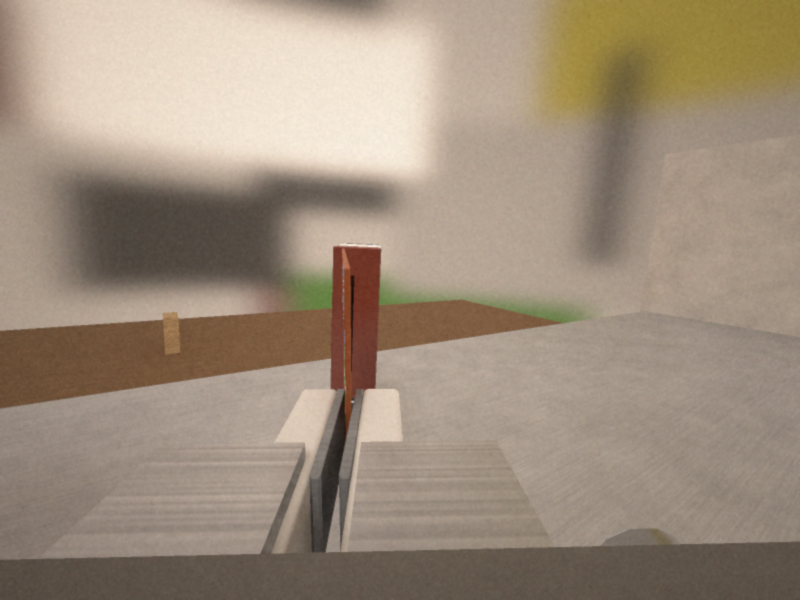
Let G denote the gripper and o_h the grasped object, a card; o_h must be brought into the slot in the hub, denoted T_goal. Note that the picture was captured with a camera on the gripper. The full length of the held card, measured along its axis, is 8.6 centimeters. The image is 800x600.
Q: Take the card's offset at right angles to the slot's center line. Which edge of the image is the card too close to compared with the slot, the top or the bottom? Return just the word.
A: top
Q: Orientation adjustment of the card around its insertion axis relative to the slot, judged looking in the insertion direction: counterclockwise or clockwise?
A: clockwise
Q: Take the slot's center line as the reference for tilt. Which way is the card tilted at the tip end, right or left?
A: Left
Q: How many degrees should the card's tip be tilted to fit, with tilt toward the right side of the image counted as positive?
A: 5°
